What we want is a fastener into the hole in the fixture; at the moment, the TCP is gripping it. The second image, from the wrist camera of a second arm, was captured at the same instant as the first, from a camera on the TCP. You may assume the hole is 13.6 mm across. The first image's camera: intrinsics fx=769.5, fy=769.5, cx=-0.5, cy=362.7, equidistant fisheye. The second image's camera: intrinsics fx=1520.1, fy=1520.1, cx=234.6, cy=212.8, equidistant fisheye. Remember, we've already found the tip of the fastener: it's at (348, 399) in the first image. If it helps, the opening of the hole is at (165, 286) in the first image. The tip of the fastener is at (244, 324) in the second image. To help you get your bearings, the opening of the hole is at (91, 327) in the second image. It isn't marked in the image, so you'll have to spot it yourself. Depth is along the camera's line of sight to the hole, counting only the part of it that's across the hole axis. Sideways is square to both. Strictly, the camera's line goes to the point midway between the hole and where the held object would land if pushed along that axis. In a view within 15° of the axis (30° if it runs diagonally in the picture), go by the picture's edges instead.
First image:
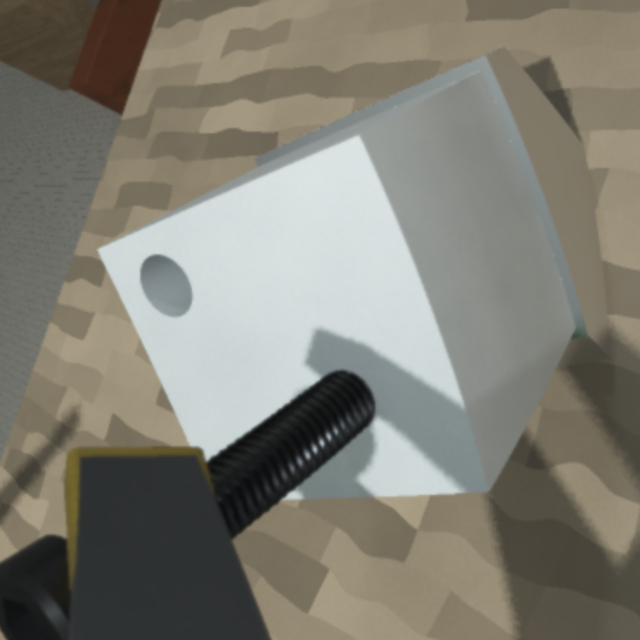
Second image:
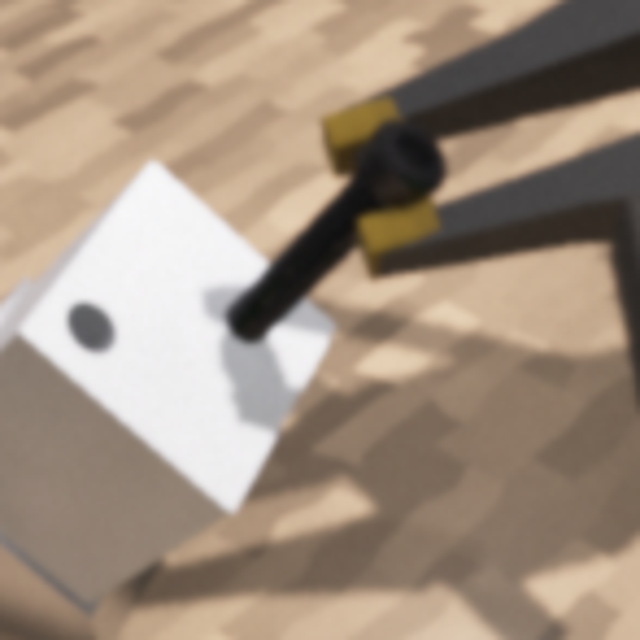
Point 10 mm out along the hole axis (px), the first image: (132, 305)
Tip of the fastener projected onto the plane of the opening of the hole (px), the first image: (350, 397)
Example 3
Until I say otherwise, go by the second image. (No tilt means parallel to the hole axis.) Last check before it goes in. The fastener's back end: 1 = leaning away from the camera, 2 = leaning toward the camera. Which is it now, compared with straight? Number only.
2
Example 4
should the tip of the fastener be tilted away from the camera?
no
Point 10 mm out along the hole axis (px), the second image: (113, 307)
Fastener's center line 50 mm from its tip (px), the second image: (356, 210)
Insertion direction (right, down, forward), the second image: [-0.55, 0.50, 0.67]
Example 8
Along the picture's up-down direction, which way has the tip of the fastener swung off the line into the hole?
Downward
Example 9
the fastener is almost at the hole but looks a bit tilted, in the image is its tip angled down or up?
its tip is angled down.
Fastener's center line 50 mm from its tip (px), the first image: (157, 544)
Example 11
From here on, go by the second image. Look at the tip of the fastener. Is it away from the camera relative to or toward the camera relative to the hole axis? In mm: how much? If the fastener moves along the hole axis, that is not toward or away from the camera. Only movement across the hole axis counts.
Away, 37 mm
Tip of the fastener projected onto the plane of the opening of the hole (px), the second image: (243, 325)
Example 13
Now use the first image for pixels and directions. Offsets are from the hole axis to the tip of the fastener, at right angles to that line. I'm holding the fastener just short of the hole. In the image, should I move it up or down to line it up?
up
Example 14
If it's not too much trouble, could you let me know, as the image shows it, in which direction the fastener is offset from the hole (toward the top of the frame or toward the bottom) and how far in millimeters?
Toward the bottom of the frame, 38 mm
